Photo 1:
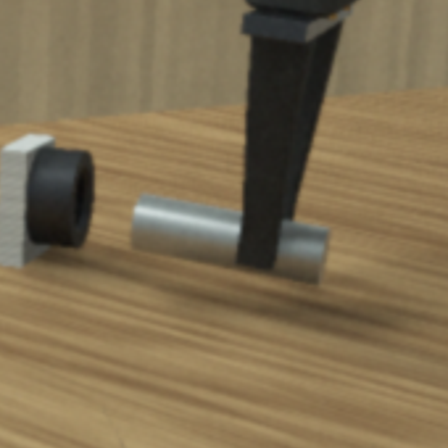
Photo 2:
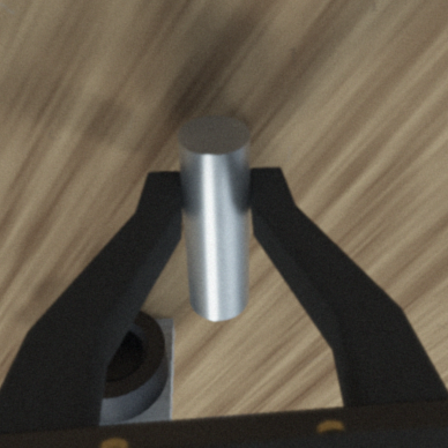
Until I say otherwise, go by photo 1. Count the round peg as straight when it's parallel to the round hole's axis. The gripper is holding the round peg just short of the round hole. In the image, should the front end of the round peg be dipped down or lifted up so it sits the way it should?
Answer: down
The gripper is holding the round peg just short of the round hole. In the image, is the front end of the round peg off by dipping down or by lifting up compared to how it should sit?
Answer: up
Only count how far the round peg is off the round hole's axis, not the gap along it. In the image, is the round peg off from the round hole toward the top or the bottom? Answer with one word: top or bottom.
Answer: bottom
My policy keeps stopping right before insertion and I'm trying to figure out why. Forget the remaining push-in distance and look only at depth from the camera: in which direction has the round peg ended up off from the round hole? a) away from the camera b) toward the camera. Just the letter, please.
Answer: b
